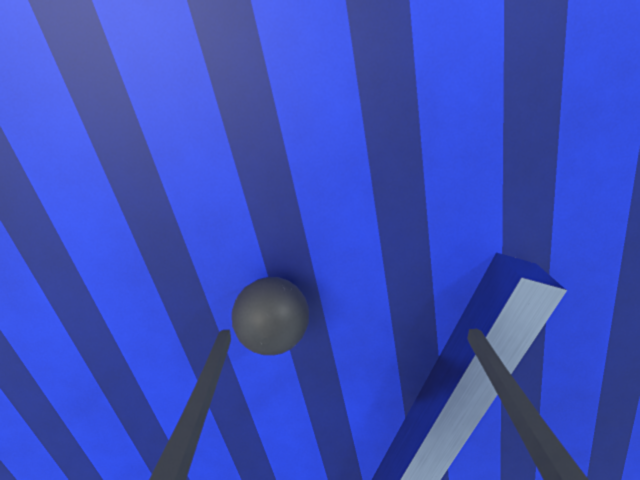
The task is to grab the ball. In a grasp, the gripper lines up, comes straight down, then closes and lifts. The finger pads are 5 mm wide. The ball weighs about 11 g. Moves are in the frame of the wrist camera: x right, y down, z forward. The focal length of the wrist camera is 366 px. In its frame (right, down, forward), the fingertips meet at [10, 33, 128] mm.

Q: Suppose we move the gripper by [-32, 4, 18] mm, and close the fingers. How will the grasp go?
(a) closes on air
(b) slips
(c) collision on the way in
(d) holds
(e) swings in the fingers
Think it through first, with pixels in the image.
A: Open fingertips: [160, 333] and [369, 332]
Their height above the table: 29 mm
Way in: clear.
The fingers overlap it by 4 mm from their tips.
They meet a corner or a slope.
That's too steep for friction to hold.
Answer: b
